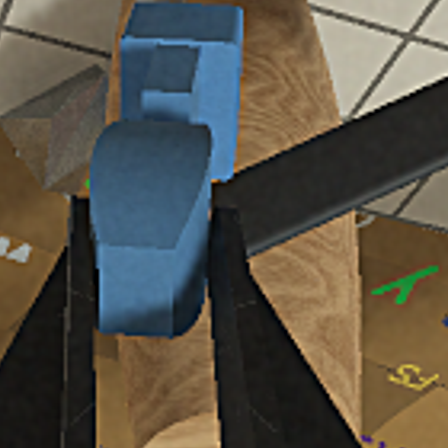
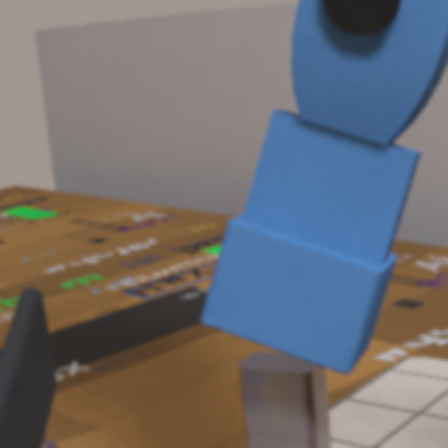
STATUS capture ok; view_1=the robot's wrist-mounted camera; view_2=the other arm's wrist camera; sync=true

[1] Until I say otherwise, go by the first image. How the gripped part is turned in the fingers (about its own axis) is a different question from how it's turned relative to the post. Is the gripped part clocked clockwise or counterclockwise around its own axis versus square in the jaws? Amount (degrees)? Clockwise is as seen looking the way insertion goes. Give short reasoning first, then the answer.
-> Across its leading end, its midline runs from (133, 66) to (240, 72)
Square in the fingers, that would run from (133, 61) to (240, 78)
So it's rolled about 7° counterclockwise
Answer: counterclockwise, 7°
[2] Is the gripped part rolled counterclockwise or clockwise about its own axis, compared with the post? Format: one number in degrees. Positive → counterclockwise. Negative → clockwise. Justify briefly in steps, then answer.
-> Across its leading end, its midline runs from (133, 66) to (240, 72)
Matched to the post, that would run from (134, 57) to (239, 81)
So it's rolled about 10° counterclockwise
Answer: 10
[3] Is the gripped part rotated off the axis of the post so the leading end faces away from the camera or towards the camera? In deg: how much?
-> away, 20°
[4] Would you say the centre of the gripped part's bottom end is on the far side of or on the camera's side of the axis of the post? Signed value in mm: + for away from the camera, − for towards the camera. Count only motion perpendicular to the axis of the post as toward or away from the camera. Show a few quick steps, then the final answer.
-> The first image: leading end at (186, 69), post at (162, 57)
The second image: leading end at (286, 336), post at (281, 361)
Let g be the gap along the axis, d the offset away from the first image's camera, and s the offset to the right in the first image
s ≈ 3.8 mm
In the first image it looks 2.1 mm out along the axis: 0.68 g + 0.73 d - 0.01 s = 2.1
In the second image it looks 1.2 mm across the axis (right is positive): -0.97 d - 0.26 s = 1.2
Solving: g = 5.6 mm, d = -2.3 mm
Answer: -2.3
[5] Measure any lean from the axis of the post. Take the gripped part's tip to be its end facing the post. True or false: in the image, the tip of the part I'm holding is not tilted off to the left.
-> True
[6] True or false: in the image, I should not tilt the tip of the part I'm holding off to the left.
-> False
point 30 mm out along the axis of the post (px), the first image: (167, 198)
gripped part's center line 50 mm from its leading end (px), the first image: (148, 236)
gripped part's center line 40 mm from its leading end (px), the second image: (366, 68)
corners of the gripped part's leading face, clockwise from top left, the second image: (197, 322), (233, 300), (369, 348), (348, 376)
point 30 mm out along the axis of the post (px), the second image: (262, 165)
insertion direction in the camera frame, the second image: [0.09, 0.96, 0.25]
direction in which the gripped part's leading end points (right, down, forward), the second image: [-0.27, 0.94, 0.21]
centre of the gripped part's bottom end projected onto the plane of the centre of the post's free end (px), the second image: (290, 371)
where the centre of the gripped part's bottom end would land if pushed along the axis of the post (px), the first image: (185, 45)
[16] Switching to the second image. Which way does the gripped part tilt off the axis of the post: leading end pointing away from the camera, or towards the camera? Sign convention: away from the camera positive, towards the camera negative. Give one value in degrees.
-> -2
